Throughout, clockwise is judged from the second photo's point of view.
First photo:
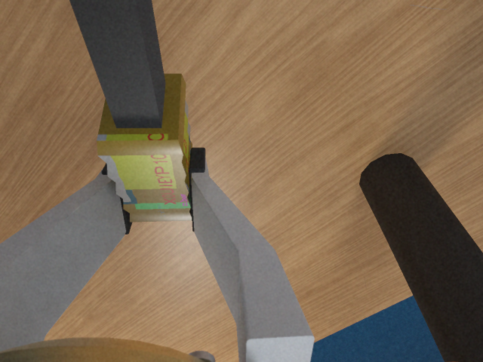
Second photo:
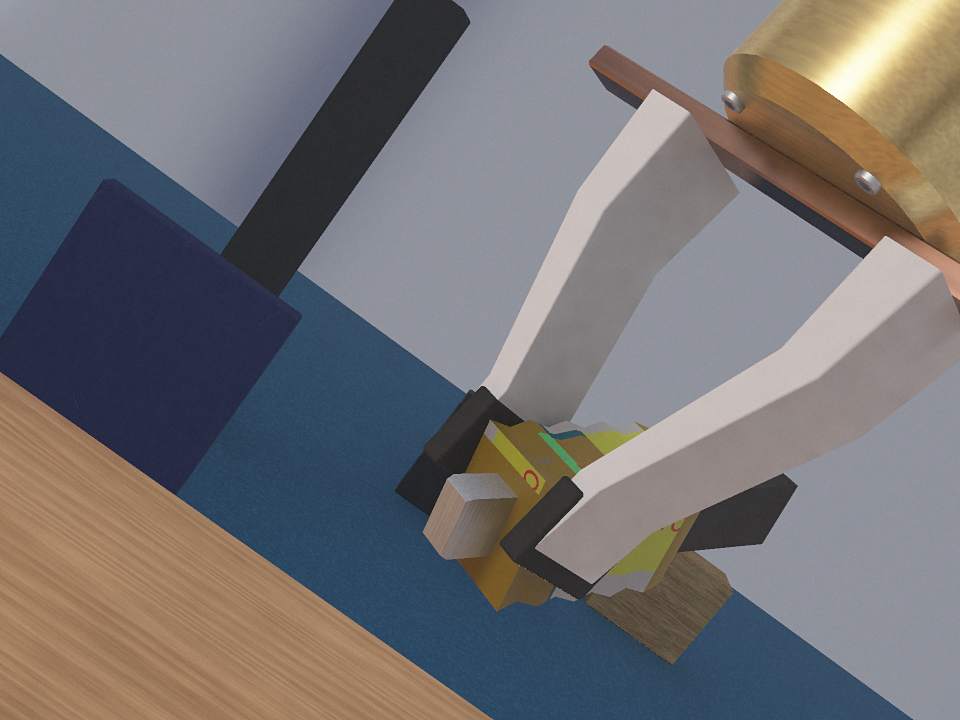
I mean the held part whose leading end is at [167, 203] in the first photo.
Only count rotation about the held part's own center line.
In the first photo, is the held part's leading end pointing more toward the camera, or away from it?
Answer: away
